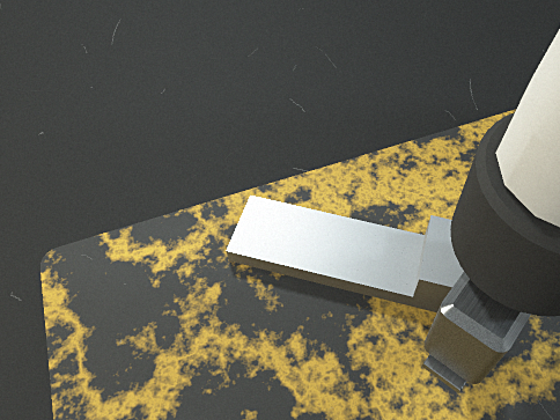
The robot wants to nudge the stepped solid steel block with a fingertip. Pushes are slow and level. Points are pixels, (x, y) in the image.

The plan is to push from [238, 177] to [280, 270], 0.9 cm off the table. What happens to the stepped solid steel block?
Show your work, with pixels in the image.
In the image, it goes mostly down.
The center of mass is at [374, 255].
The push's line passes left of the center of mass.
Pushing down, left of the center of mass, turns it counterclockwise.
Answer: It slides, and turns counterclockwise by about 25° (seen from above).
